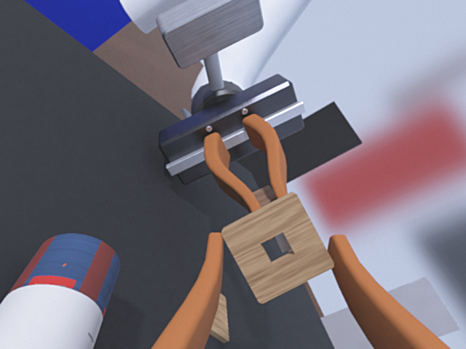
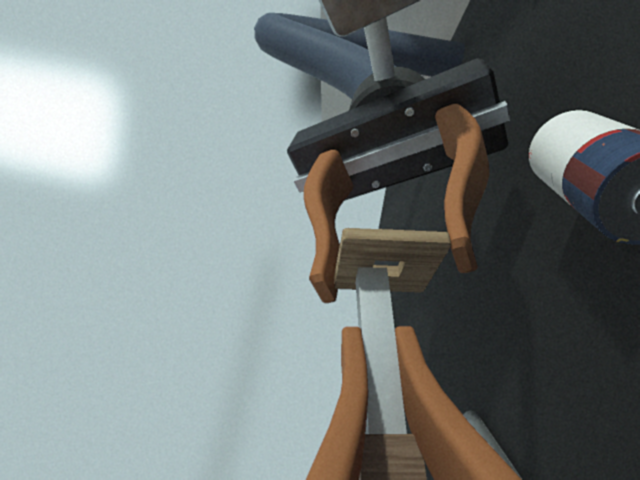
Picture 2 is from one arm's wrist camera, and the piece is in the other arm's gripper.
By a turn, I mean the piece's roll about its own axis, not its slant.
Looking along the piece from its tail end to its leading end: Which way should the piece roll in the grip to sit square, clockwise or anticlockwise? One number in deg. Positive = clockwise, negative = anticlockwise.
+29

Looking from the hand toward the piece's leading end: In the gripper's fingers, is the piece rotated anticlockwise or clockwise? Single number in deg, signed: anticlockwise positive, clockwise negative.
+29

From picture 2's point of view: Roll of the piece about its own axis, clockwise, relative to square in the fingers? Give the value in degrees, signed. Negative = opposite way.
+29
